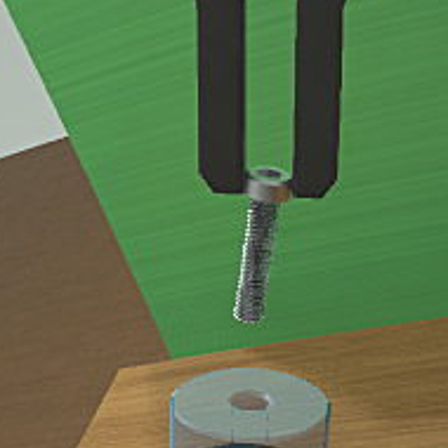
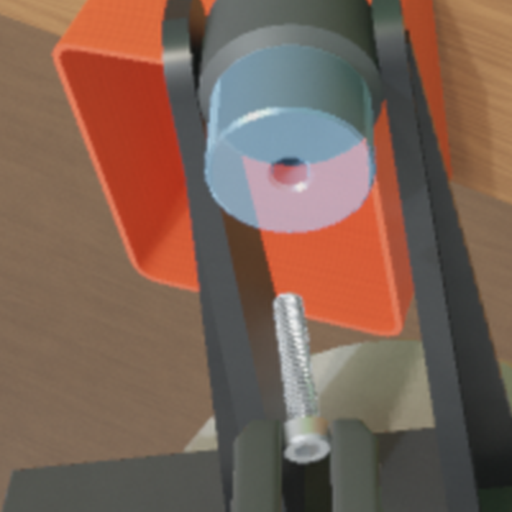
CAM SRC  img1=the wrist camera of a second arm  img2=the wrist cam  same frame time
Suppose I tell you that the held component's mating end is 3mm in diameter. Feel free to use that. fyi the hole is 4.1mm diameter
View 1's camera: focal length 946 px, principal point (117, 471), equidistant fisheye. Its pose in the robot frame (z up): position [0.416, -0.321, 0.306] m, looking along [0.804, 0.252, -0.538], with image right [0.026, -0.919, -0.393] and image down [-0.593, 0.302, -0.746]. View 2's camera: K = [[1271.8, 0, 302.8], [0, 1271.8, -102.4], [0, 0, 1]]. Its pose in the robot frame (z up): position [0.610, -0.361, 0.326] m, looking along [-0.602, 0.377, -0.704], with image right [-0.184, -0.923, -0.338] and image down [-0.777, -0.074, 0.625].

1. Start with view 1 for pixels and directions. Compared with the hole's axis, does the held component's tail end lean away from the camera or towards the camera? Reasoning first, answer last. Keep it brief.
If it were straight, the held component would be seen about 68° from end-on
It's seen about 61° from end-on
Its tail end leans 68 - 61 = 7° towards the camera, so its tip points away from the camera
Final answer: towards
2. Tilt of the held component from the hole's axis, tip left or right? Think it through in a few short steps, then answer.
Tip at (248, 316)
10 mm back along its center line: (261, 227)
If it were straight, that would be at (250, 222)
The difference has a component of 11.1 px right
At about 10.28 px/mm, that's 11.1 / 10.28 = 1.1 mm
Its tail end leans asin(1.1 / 10) = 6° that way, so its tip points left
Final answer: left
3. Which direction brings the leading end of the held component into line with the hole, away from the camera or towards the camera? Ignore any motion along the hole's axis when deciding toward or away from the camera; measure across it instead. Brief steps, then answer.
View 1: tip at (248, 316), hole at (250, 400)
View 2: tip at (288, 301), hole at (290, 174)
Let g be the gap along the axis, d the offset away from view 1's camera, and s the offset to the right in view 1
s ≈ -0.6 mm
In view 1 it looks 8.5 mm out along the axis: 0.89 g + 0.45 d = 8.5
In view 2 it looks 12.5 mm out along the axis: 0.7 g - 0.71 d - 0.06 s = 12.5
Solving: g = 12.3 mm, d = -5.4 mm
Final answer: away
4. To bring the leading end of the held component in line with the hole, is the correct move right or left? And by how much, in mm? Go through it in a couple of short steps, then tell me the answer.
Tip at (248, 316), hole at (250, 400)
Gap along the axis ≈ 12.2 mm
Pushed straight in, it lands at (244, 422)
Its miss has a component of 5.6 px left
Scale that way ≈ 9.07 px/mm
Offset = 5.6 / 9.07 = 0.6 mm
Final answer: right, 0.6 mm
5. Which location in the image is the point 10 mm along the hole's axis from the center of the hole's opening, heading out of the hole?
(254, 317)
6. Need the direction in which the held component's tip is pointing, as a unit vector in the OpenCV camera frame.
[-0.06, 0.78, 0.63]
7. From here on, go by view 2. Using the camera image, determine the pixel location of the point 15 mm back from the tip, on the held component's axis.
(306, 443)
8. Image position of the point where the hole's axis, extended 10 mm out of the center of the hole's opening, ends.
(290, 246)
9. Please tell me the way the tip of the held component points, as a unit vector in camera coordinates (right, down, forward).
[-0.12, -0.62, 0.77]
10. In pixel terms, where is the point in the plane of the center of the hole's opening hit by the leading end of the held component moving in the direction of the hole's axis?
(289, 211)
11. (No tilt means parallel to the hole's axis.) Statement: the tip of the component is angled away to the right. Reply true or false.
false
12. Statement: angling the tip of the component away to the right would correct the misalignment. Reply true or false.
true
